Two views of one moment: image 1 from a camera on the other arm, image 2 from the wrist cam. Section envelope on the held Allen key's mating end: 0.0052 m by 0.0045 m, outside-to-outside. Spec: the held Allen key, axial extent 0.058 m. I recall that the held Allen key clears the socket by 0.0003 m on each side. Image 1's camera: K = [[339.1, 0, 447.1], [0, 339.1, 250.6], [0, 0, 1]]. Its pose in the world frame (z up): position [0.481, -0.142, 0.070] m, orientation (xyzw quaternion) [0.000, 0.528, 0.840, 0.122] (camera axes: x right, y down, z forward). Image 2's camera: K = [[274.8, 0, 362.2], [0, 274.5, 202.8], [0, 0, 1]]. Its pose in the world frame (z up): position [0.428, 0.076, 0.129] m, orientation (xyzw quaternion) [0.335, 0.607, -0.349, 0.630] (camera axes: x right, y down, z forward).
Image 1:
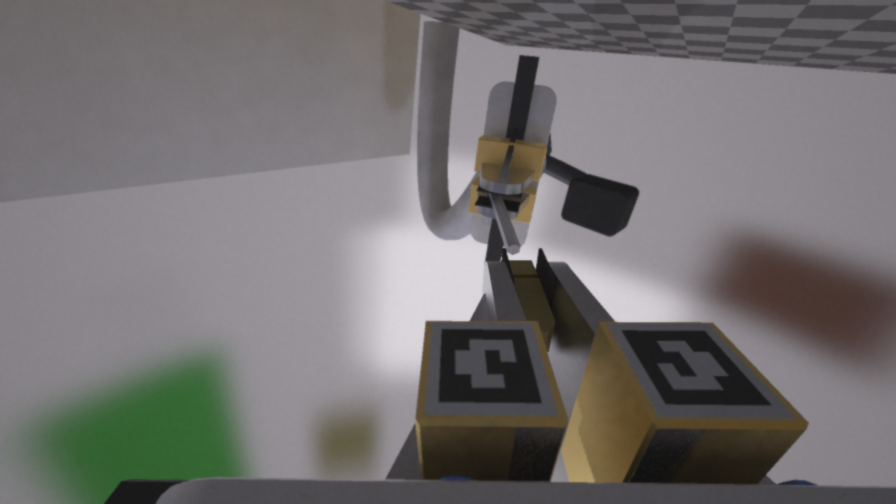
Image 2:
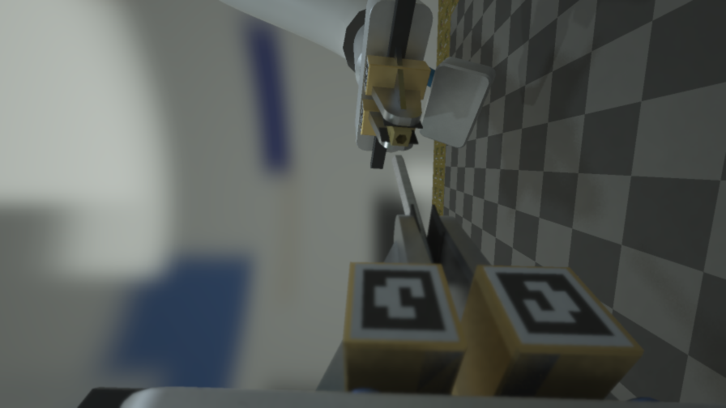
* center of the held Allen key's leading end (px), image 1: (513, 249)
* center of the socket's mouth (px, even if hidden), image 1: (515, 272)
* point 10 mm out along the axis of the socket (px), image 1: (510, 254)
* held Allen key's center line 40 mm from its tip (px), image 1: (497, 201)
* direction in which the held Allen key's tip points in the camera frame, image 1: [0.02, 0.54, -0.84]
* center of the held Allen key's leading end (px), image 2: (397, 158)
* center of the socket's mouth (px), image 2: (401, 139)
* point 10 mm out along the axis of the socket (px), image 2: (404, 150)
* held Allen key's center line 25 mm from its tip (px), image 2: (408, 200)
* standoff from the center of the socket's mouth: 23.0 mm
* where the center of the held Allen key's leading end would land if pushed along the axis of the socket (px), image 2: (391, 131)
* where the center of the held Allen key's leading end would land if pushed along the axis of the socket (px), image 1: (526, 289)
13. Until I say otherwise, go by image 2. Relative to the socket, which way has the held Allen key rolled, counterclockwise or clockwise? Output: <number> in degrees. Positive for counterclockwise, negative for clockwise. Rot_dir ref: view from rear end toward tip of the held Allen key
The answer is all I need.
5
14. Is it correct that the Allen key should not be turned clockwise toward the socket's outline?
No
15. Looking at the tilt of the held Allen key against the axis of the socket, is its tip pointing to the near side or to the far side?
near side
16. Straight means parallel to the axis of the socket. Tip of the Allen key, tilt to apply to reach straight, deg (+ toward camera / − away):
-3°
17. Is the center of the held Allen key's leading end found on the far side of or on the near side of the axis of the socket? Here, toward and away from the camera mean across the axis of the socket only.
near side
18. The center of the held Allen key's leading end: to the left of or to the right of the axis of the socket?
left
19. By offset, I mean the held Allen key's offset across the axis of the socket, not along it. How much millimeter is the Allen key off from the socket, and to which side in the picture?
3.9 mm to the left
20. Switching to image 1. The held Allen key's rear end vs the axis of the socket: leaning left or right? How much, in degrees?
left, 1°
